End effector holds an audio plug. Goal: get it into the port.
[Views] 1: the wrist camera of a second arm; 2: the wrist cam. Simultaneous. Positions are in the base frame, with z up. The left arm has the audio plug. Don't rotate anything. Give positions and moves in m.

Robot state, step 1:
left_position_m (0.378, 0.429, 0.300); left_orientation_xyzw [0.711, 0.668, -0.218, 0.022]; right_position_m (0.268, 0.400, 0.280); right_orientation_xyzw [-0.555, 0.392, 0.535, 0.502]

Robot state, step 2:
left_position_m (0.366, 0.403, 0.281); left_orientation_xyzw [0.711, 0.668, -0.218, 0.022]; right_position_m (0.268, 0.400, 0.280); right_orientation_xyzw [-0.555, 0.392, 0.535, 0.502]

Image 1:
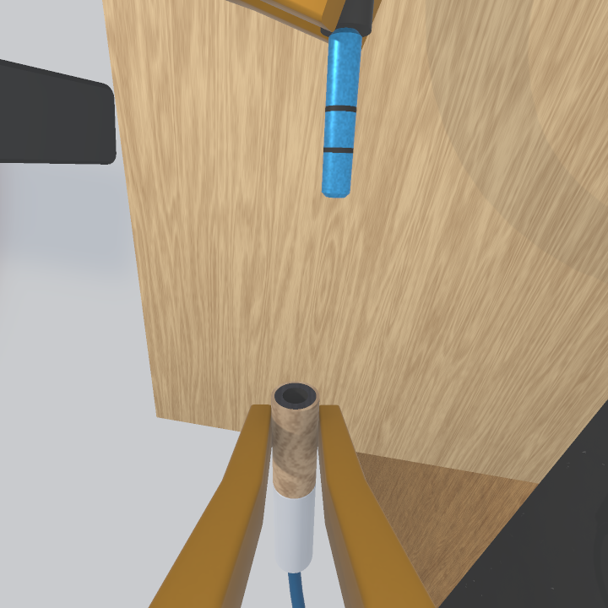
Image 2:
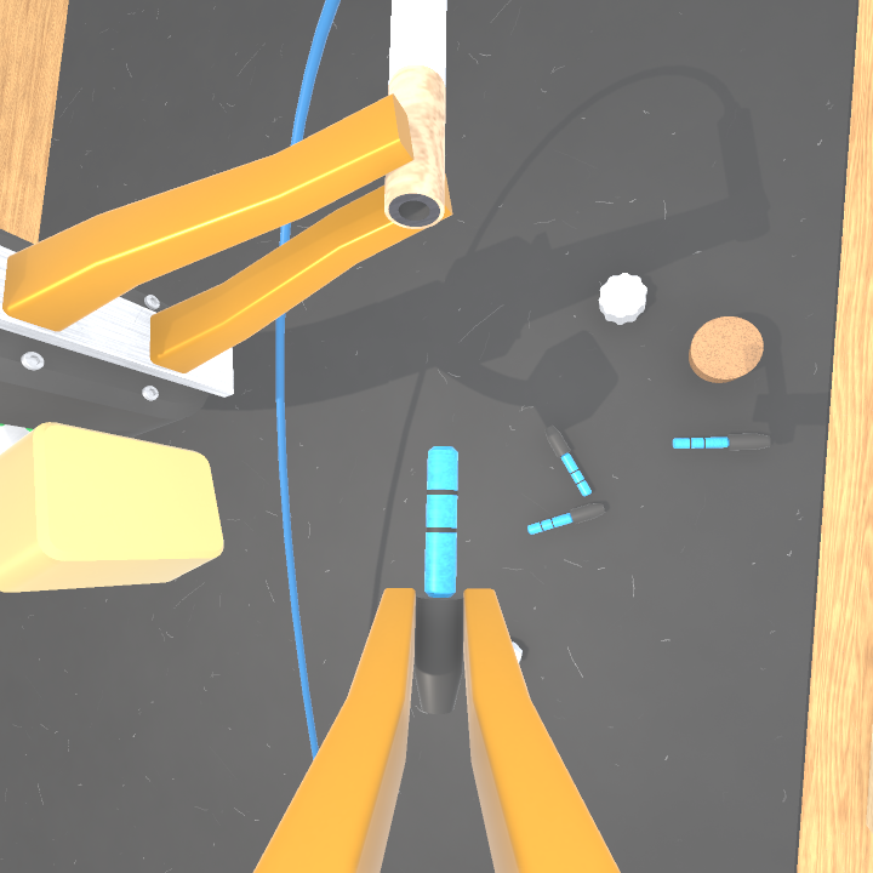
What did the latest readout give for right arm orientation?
[-0.555, 0.392, 0.535, 0.502]
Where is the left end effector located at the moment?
(0.366, 0.403, 0.281)
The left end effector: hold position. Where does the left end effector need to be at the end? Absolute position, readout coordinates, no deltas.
(0.366, 0.403, 0.281)
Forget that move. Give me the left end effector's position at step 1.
(0.378, 0.429, 0.300)
